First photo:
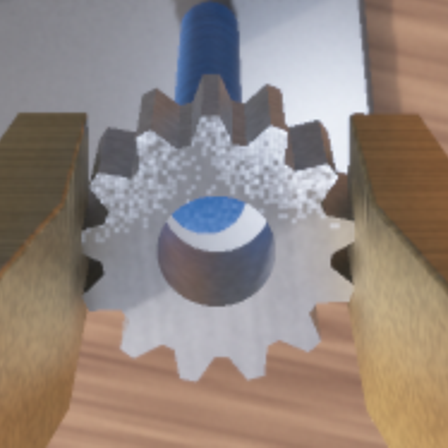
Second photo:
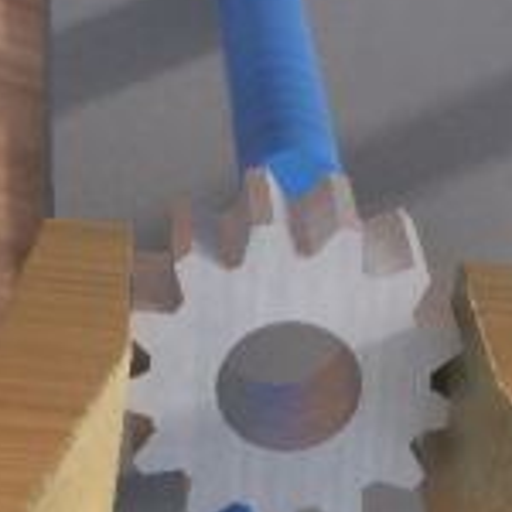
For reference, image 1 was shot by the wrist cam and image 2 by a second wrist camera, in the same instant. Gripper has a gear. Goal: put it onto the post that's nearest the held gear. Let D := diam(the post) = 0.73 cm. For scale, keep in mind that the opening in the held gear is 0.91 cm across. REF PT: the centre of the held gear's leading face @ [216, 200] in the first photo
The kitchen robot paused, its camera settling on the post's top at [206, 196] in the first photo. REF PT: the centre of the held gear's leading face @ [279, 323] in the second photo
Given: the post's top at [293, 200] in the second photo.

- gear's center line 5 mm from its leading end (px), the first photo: [216, 226]
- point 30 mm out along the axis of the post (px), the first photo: [202, 375]
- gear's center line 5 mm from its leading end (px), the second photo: [284, 357]
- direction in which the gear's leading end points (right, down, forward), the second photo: [0.00, -0.52, 0.85]
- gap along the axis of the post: 10.8 mm
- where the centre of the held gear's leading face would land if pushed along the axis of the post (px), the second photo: [270, 258]
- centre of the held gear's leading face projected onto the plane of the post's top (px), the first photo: [216, 150]
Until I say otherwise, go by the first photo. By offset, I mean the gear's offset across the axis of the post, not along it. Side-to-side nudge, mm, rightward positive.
-0.9 mm
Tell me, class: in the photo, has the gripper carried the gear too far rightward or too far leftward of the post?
It has carried it too far rightward.
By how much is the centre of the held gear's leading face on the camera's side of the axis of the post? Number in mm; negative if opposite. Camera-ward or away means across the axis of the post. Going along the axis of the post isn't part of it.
4.5
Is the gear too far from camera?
No
